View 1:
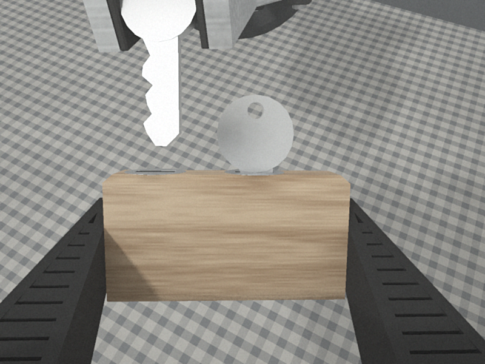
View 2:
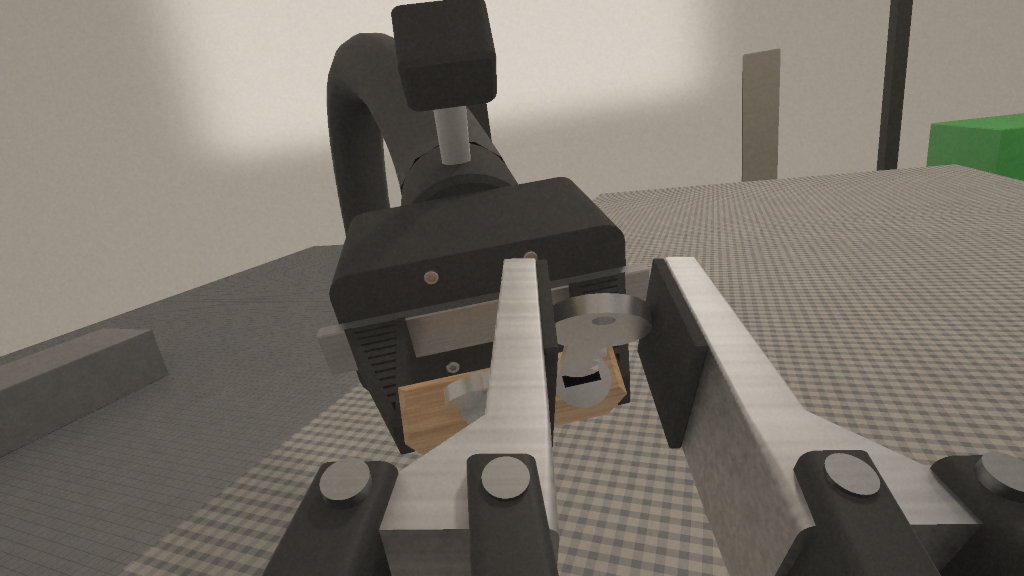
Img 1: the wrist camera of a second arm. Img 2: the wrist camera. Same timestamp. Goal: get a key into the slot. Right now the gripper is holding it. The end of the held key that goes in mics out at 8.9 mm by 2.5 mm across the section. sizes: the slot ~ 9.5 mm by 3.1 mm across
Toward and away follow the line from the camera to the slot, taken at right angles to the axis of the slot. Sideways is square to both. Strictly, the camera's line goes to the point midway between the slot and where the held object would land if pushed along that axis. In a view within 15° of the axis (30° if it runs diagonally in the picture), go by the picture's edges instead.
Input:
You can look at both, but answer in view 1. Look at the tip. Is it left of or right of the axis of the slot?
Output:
Right
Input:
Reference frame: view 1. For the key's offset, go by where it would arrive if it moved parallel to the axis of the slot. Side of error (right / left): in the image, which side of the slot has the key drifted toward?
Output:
Right
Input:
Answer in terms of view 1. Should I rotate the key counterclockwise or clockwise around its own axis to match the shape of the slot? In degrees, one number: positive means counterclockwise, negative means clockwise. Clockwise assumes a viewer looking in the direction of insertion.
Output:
12
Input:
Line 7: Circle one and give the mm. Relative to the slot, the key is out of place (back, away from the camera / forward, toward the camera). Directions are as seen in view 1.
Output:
Forward, toward the camera, 1 mm
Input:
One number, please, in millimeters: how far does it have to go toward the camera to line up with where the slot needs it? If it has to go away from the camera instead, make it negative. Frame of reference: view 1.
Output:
-1 mm
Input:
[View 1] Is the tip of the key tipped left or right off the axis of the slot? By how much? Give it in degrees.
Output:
0°
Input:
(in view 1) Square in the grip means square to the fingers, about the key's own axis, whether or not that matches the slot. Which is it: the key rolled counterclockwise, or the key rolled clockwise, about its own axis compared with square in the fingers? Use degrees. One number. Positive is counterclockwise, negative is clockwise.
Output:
0
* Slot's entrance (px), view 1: (155, 171)
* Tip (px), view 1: (162, 145)
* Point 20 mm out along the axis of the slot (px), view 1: (154, 88)
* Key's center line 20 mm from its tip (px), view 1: (161, 60)
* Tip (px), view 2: (576, 371)
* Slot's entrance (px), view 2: (581, 378)
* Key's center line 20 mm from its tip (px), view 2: (587, 345)
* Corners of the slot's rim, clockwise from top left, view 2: (561, 376), (597, 368), (601, 379), (565, 388)
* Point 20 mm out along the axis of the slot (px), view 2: (593, 355)
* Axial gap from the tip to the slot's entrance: 6 mm
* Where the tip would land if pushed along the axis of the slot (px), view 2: (573, 378)
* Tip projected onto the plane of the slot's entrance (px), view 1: (163, 171)
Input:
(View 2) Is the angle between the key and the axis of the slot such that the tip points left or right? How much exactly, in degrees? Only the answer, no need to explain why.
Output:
0°
